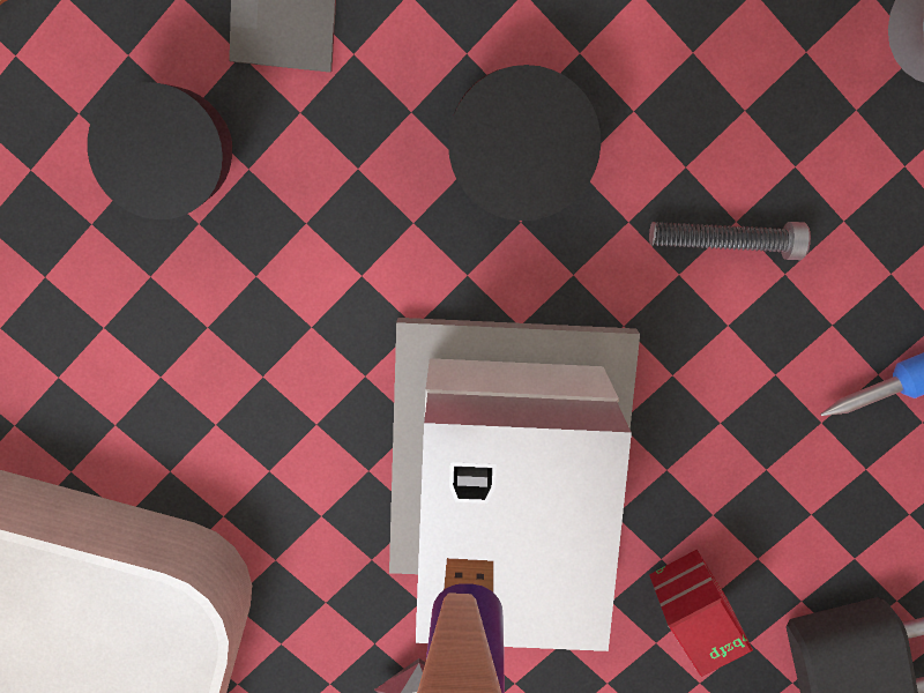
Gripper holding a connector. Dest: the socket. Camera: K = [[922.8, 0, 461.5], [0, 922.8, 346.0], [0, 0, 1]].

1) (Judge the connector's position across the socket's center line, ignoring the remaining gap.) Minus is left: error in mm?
-1 mm
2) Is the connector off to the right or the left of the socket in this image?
The left
